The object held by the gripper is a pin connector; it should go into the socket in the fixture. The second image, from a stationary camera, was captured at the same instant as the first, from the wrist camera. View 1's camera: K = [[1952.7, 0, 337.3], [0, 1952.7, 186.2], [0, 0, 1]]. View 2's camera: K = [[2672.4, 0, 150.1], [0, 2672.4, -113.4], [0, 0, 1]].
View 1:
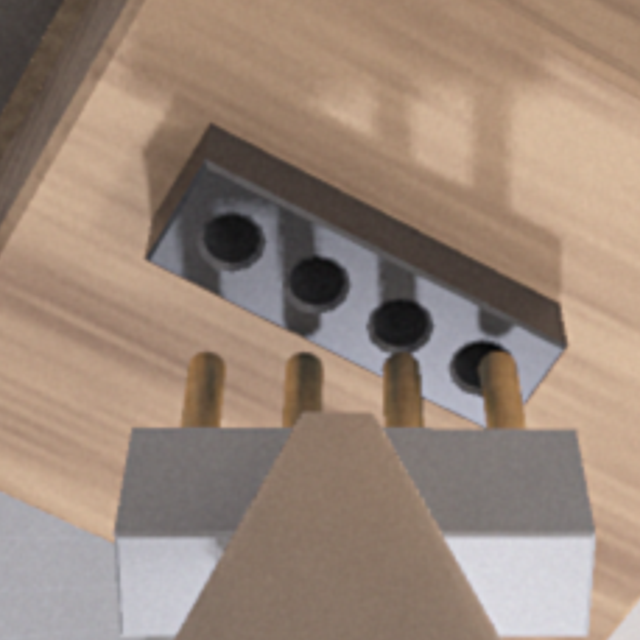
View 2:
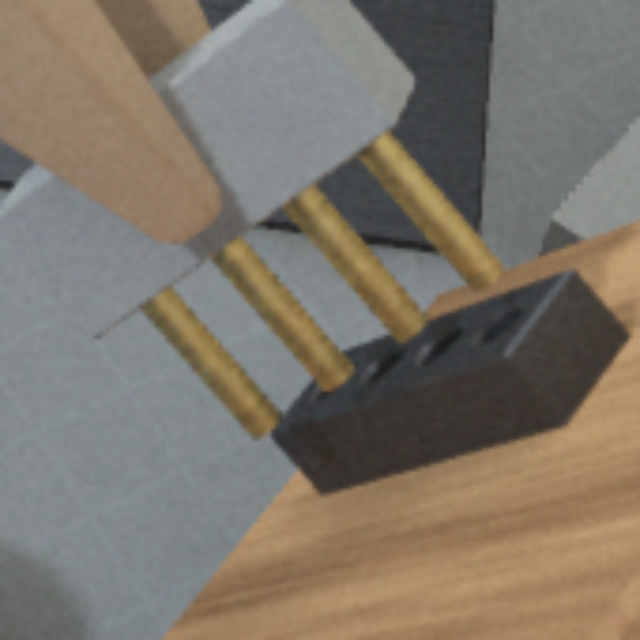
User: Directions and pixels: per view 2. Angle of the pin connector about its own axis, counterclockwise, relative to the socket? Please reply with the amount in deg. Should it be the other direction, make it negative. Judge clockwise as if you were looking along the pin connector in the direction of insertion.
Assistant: 30.0
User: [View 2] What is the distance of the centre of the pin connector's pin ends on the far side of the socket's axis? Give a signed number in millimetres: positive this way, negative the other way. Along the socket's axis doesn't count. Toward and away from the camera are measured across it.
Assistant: -3.6
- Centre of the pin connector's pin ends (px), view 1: (352, 367)
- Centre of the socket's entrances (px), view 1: (358, 305)
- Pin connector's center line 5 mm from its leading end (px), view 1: (353, 401)
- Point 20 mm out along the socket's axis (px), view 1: (360, 442)
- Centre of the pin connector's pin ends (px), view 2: (375, 354)
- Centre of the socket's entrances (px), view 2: (412, 353)
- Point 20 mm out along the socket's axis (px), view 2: (256, 172)
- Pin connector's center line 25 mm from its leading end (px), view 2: (176, 123)
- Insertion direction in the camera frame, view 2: [0.65, 0.76, 0.08]
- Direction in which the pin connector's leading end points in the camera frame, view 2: [0.65, 0.76, 0.08]
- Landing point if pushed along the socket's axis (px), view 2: (398, 380)
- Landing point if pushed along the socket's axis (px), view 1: (352, 349)
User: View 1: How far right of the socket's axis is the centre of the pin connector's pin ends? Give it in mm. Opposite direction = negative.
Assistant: -0.5
